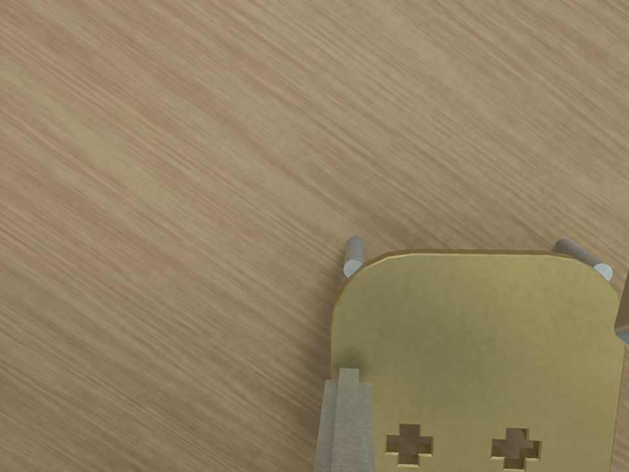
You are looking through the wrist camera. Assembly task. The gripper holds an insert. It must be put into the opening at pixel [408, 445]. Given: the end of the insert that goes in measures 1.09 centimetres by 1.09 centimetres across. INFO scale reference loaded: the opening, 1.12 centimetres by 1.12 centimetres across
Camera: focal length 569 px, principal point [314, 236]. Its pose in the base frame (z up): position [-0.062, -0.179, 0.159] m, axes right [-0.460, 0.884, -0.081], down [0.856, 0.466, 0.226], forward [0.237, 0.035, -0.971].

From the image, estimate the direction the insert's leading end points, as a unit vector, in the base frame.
[0.00, 0.00, -1.00]

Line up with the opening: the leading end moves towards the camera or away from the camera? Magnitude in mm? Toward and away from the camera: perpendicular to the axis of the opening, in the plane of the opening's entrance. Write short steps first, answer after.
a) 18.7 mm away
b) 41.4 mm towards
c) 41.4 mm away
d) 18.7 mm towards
Leading end at [348, 388], opening at [408, 445]
Gap along the axis ≈ 4.8 mm
Pushed straight in, it lands at [348, 378]
Its miss has a component of 68.6 px towards the camera
Scale that way ≈ 3.66 px/mm
Offset = 68.6 / 3.66 = 18.7 mm
Answer: a

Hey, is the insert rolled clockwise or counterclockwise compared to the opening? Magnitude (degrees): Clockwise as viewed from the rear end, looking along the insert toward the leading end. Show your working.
Across its leading end, its midline runs from [328, 386] to [368, 389]
Matched to the opening, that would run from [328, 387] to [368, 388]
So it's rolled about 2° clockwise
Answer: Clockwise, 2°

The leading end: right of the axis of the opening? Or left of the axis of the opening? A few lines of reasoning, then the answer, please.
Leading end at [348, 388], opening at [408, 445]
Gap along the axis ≈ 4.8 mm
Pushed straight in, it lands at [348, 378]
Its miss has a component of 56.2 px left
Scale that way ≈ 4.06 px/mm
Offset = 56.2 / 4.06 = 13.8 mm
Answer: Left

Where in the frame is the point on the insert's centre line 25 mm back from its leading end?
[345, 450]

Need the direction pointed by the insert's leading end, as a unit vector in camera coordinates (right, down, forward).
[0.08, -0.23, 0.97]

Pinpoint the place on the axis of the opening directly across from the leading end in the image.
[410, 457]
